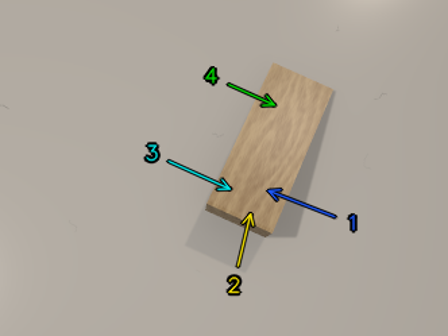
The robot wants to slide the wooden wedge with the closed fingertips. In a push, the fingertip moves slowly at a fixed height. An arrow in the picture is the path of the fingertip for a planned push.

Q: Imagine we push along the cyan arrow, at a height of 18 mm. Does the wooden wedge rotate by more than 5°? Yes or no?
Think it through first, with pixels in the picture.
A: The push goes from (168, 161) to (229, 188).
In the picture, it goes mostly right.
The center of mass is at (262, 166). Projected to the push's height, it's at (264, 161).
The push's line passes below the center of mass.
Pushing right, below the center of mass, turns it counterclockwise.
Answer: Yes
